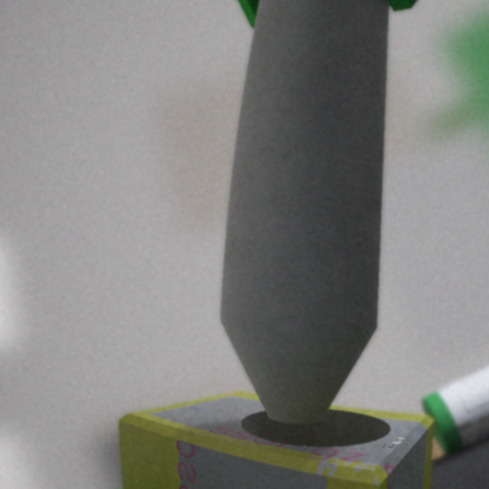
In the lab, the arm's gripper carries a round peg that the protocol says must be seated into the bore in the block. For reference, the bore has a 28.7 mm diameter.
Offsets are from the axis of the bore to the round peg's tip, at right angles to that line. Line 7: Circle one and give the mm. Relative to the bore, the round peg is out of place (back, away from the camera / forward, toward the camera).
Forward, toward the camera, 5.1 mm
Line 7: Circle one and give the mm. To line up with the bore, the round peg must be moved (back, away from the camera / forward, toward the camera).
Back, away from the camera, 5.1 mm
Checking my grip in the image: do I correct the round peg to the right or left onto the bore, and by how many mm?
Right, 3.7 mm
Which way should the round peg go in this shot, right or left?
It should go right.
